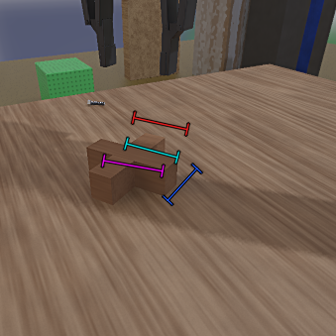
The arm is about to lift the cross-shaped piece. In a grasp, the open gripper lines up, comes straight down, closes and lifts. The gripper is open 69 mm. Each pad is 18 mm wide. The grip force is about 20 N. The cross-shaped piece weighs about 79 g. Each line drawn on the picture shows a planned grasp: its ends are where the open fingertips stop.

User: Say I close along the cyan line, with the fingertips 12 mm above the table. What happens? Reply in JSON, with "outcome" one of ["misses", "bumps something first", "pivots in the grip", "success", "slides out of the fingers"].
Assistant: {"outcome": "success"}
